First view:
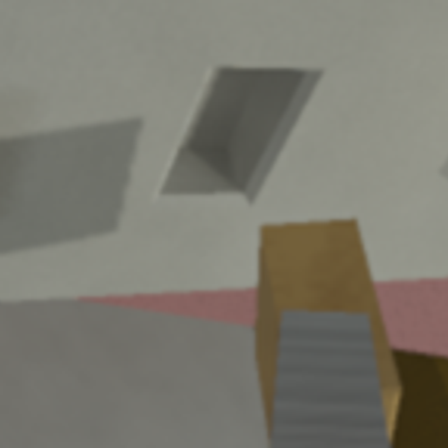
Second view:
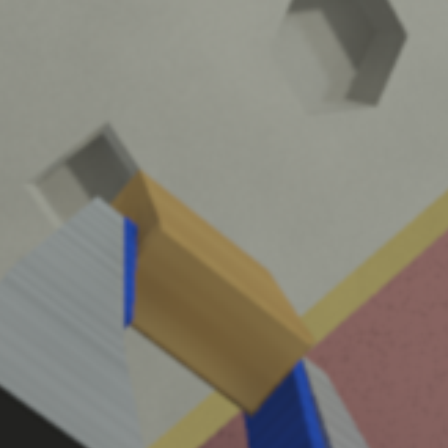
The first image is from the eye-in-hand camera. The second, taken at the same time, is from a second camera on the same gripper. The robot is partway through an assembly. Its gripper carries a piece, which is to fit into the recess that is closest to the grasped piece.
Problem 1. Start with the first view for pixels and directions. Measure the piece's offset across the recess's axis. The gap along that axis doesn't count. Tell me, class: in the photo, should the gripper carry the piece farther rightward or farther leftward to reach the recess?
It should carry it farther leftward.
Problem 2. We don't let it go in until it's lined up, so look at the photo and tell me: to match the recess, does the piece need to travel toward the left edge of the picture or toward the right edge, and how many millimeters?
Toward the left edge, 1.8 mm
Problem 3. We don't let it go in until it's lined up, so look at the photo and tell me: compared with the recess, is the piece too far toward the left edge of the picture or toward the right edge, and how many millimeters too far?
Toward the right edge, 1.8 mm
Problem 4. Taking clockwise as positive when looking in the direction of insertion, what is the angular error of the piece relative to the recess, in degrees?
-17°
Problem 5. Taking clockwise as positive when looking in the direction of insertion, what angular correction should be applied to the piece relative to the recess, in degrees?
17°
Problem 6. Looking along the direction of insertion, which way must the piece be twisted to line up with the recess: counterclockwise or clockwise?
clockwise
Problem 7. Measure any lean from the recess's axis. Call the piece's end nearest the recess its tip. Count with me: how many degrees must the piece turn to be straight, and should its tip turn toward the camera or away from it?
14 degrees, toward the camera.
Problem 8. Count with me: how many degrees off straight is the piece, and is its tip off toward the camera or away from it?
14 degrees, away from the camera.
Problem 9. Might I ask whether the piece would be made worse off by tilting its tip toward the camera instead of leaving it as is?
No
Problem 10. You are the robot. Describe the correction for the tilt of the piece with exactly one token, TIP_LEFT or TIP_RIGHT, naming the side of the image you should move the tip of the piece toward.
TIP_LEFT
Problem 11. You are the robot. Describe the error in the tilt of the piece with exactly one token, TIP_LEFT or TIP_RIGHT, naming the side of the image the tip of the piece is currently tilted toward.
TIP_RIGHT
